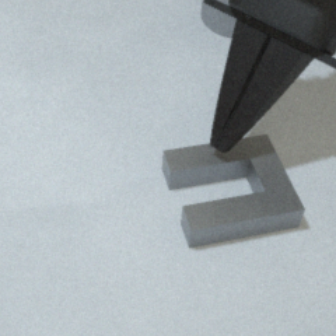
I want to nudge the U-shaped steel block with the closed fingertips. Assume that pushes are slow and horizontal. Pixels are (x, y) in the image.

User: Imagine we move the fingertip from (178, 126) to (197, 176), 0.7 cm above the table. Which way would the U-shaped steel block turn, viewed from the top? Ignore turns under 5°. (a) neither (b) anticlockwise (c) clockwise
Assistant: b
